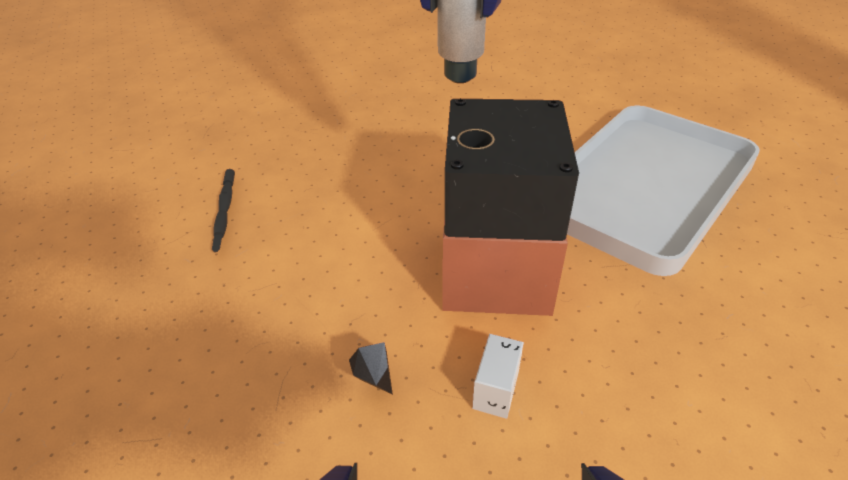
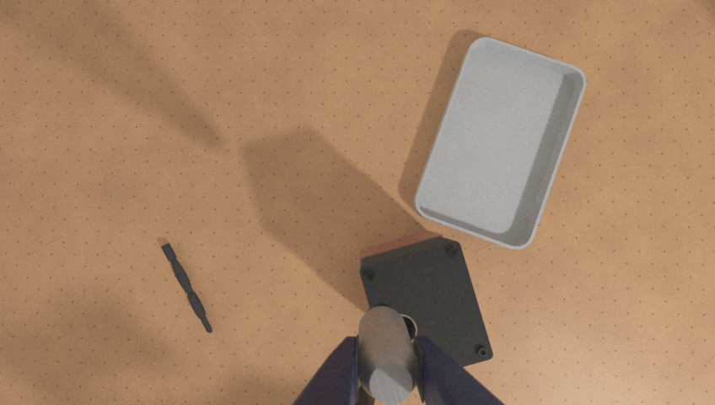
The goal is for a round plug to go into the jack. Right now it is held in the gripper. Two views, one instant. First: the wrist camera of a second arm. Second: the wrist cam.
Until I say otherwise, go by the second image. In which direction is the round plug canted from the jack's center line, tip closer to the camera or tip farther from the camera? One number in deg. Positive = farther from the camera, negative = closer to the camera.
-4.6
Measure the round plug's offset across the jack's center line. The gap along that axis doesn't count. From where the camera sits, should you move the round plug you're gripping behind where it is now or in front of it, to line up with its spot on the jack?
Behind
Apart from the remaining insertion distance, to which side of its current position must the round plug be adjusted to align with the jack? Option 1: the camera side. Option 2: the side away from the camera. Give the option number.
2
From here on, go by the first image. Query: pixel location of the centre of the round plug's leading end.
[460, 77]
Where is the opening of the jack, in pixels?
[475, 138]
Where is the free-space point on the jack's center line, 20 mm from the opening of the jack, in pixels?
[477, 101]
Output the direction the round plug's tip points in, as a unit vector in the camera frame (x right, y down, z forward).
[0.03, 0.69, 0.72]
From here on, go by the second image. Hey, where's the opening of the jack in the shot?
[401, 330]
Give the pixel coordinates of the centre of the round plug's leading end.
[380, 317]
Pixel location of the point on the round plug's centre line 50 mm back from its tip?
[389, 377]
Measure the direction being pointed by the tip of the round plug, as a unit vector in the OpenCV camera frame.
[0.01, -0.04, 1.00]
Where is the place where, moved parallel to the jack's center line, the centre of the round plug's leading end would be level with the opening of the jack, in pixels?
[378, 303]
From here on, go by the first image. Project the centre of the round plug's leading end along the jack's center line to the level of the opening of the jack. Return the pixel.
[459, 119]
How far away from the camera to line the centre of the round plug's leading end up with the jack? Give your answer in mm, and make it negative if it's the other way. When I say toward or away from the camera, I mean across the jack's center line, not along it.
-17.6
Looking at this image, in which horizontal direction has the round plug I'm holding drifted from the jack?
To the left.
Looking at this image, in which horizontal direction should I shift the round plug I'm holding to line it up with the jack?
To the right.
